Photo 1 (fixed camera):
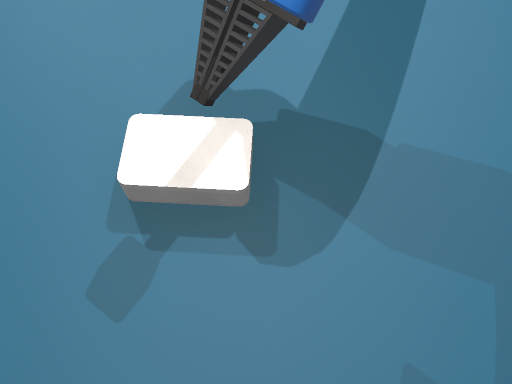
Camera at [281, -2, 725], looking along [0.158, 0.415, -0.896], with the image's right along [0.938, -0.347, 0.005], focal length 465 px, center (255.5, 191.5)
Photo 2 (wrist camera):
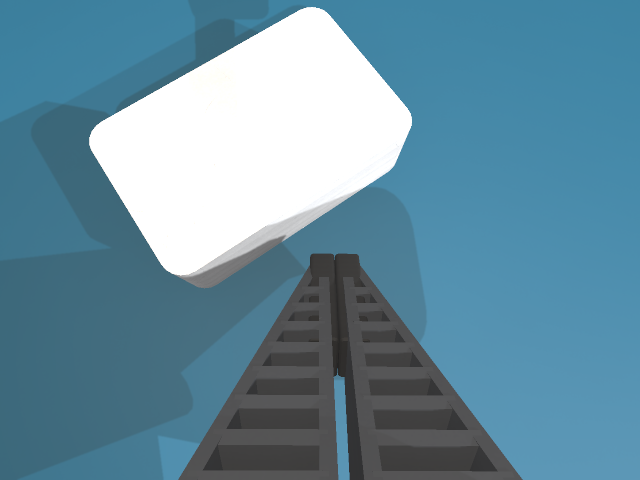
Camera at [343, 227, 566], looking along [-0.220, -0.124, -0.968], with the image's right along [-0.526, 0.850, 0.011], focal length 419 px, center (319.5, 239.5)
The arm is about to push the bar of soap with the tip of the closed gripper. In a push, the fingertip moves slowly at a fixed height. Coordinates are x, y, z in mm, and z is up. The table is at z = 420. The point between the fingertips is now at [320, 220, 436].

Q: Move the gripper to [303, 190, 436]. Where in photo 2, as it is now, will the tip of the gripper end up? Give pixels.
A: [281, 182]

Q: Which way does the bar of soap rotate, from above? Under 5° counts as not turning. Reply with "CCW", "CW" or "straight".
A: straight
